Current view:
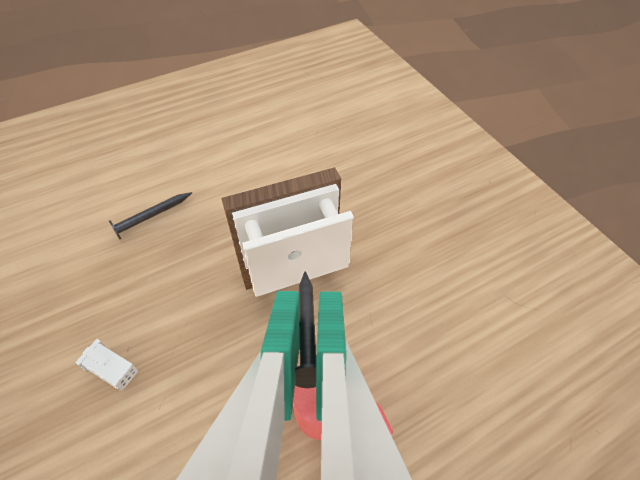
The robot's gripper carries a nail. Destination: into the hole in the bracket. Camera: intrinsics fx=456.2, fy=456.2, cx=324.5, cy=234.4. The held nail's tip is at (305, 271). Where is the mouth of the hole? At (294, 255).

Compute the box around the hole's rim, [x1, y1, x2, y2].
[287, 250, 301, 259]

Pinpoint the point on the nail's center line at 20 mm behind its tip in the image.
(306, 317)

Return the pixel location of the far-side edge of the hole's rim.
(296, 258)

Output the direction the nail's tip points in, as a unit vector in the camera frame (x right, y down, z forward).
[-0.06, -0.64, 0.76]

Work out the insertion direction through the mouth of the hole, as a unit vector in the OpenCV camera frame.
[-0.36, -0.75, 0.55]

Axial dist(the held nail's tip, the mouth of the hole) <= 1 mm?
No

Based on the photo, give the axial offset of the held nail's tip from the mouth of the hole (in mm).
11.1

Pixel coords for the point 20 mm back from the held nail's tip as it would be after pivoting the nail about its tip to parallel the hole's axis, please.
(326, 321)

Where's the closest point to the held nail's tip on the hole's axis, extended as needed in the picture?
(304, 279)

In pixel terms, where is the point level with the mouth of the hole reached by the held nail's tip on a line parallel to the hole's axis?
(294, 247)

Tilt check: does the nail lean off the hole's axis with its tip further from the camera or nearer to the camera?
Further

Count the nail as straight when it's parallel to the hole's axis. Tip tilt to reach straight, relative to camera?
17° toward the camera.

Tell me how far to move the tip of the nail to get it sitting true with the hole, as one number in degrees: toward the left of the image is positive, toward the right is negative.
15°

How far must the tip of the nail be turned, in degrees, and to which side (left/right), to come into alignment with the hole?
15 degrees, left

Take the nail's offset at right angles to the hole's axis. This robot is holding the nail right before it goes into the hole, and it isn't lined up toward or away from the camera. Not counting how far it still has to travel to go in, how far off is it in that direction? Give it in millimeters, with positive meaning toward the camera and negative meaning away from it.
+4.9 mm

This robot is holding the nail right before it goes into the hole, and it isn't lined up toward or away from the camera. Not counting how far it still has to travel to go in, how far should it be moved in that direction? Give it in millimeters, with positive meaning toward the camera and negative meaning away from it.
-4.9 mm
